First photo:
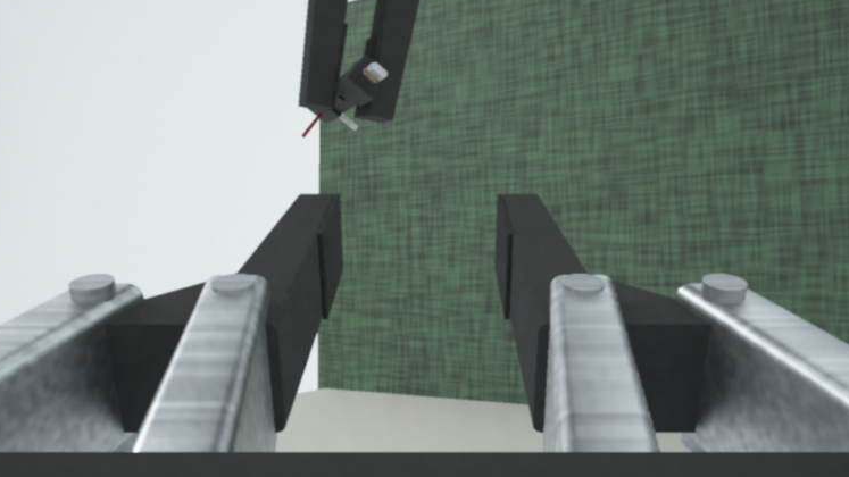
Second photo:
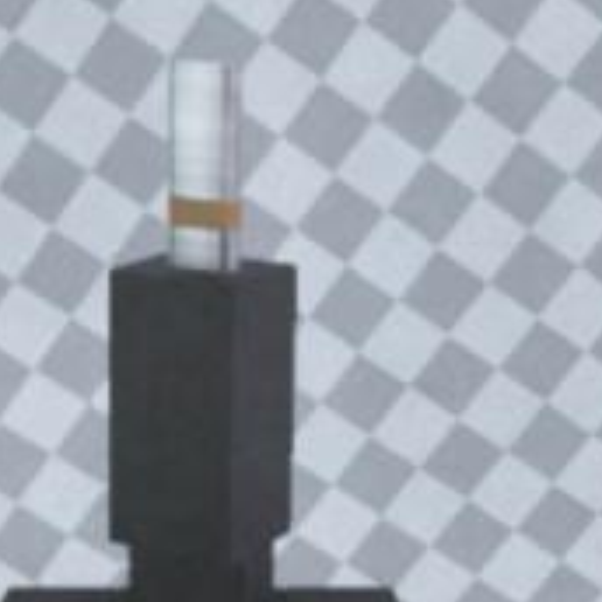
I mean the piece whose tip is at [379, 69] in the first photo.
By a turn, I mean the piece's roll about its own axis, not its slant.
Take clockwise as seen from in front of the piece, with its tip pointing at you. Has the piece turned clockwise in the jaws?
yes
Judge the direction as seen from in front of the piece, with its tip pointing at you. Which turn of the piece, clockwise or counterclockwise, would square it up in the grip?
counterclockwise
